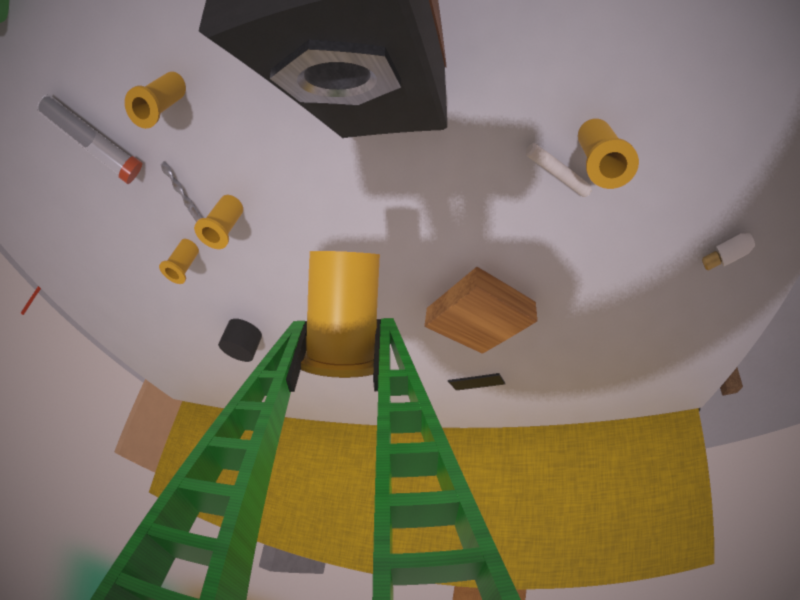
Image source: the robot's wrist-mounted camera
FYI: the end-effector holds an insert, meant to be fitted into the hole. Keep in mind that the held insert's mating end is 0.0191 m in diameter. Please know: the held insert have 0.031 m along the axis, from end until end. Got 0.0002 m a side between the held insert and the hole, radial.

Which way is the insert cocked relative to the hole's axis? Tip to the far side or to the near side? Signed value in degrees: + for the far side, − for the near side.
1.0
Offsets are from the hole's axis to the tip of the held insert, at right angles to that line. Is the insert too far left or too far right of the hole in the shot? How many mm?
Right, 3 mm
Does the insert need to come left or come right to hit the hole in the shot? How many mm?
Left, 3 mm
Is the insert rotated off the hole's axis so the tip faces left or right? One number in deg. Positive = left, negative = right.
-3.6
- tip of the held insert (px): (344,252)
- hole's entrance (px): (336,81)
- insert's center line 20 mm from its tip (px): (341,325)
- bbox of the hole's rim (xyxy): [303, 65, 370, 94]
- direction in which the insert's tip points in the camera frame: [0.05, -1.00, -0.06]
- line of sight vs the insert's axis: 88.3°
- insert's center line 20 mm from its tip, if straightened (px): (346,325)
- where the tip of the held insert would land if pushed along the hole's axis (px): (346,80)
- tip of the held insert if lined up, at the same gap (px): (334,252)
